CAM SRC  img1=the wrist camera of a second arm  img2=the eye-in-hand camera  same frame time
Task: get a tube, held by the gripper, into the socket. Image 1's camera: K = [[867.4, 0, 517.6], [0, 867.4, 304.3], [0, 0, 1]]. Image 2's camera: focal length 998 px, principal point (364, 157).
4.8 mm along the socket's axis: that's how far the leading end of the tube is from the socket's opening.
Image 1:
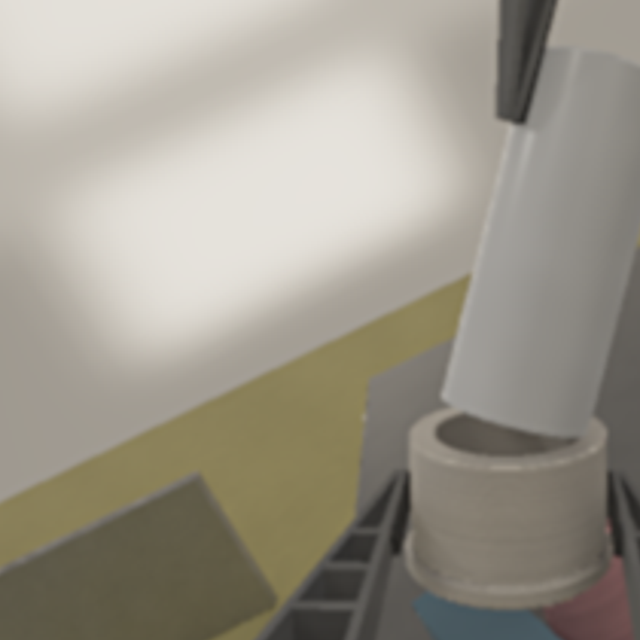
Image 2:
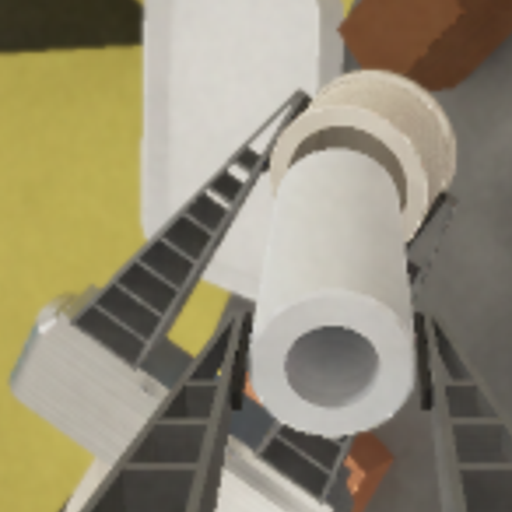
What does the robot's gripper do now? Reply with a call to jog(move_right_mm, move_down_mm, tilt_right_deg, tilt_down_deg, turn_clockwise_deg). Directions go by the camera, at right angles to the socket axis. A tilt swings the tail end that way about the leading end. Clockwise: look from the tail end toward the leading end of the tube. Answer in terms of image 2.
jog(0.8, -4.0, -17, 0, 0)
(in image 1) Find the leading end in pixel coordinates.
(514, 414)
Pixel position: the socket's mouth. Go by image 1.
(508, 429)
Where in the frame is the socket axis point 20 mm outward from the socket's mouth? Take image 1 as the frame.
(507, 338)
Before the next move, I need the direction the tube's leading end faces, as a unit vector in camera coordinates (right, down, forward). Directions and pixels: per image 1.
[-0.25, 0.97, 0.04]
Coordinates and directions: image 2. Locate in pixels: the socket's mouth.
(346, 185)
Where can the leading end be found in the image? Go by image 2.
(337, 207)
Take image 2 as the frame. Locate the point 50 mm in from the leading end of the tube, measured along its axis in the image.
(334, 305)
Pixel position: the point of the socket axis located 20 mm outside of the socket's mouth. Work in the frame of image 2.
(320, 216)
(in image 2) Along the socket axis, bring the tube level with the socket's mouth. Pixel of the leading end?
(343, 200)
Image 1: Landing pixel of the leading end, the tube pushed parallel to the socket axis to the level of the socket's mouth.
(514, 436)
